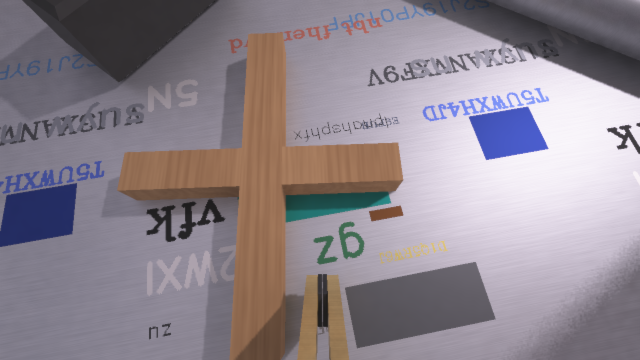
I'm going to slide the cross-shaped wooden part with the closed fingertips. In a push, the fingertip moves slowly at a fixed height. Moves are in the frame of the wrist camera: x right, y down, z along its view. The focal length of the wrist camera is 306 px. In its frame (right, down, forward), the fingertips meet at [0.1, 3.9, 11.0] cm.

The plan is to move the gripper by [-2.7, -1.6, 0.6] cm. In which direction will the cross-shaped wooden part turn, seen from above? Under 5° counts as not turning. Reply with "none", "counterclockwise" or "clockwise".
clockwise

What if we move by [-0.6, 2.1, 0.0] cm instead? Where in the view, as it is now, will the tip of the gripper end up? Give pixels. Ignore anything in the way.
[305, 347]
